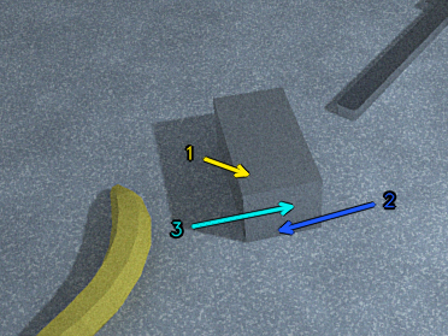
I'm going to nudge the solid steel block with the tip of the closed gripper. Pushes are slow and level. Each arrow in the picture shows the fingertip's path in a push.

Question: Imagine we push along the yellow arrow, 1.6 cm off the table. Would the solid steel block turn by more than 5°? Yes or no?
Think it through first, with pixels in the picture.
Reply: The push goes from [205, 159] to [246, 174].
In the picture, it goes mostly right.
The center of mass is at [265, 160]. Projected to the push's height, it's at [265, 168].
The push's line passes below the center of mass.
Pushing right, below the center of mass, turns it counterclockwise.
Answer: Yes
